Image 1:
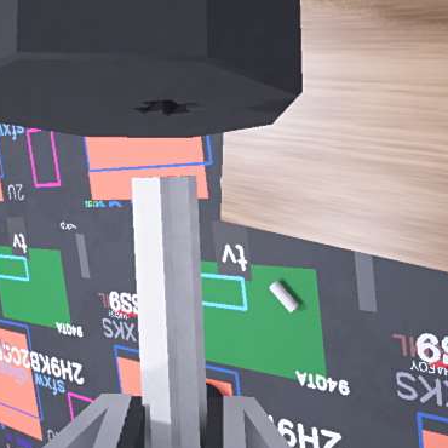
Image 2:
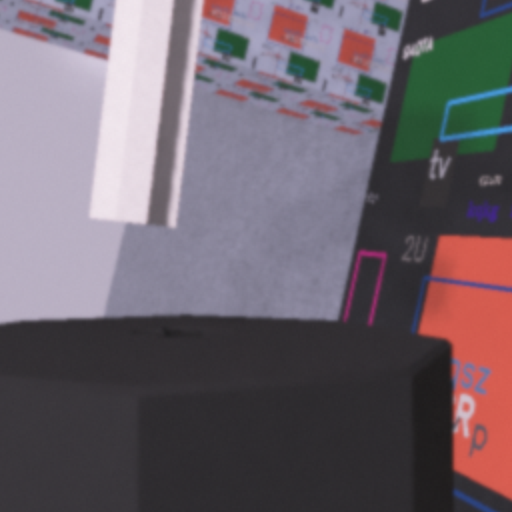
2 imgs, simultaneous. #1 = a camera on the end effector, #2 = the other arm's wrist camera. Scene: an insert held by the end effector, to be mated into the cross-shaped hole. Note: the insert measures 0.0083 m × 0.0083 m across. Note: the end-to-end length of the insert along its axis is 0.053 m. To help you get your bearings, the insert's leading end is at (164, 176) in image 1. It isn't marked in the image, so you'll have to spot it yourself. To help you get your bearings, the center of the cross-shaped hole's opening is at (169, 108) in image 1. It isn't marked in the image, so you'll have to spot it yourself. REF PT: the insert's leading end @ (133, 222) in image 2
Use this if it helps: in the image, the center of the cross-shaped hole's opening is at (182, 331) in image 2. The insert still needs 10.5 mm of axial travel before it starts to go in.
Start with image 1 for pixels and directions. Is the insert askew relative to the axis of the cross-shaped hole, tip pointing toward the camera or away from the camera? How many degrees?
Toward, 6 degrees
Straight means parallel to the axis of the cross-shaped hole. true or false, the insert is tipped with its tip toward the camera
true
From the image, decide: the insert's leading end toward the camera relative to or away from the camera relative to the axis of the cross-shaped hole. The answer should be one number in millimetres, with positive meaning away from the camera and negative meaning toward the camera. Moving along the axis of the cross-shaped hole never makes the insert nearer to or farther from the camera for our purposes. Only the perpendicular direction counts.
-5.1
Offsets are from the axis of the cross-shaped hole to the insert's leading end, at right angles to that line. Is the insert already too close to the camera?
Yes
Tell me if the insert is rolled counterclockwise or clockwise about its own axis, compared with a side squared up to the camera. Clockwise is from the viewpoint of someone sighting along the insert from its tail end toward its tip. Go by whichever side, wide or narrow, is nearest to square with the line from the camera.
Counterclockwise
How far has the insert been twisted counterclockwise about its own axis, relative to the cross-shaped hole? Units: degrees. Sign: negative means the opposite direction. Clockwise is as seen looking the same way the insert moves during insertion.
4
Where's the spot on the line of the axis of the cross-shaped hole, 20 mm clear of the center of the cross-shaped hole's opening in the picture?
(169, 246)
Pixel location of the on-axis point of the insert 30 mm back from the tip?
(174, 398)
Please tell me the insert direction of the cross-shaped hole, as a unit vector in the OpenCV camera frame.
[-0.01, -0.99, 0.10]
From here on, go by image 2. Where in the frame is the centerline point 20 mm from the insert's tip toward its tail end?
(158, 21)
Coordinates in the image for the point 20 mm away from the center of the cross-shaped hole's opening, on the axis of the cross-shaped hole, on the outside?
(183, 124)
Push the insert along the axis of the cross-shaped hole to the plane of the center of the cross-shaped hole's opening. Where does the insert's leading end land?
(133, 330)
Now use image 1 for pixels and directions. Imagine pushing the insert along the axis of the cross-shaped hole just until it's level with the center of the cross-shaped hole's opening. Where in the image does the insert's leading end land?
(164, 100)
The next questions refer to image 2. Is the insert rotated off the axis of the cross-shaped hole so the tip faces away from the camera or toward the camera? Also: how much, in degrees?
Away, 1 degree
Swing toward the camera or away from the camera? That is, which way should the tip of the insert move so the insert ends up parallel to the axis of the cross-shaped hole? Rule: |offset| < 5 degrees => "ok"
ok
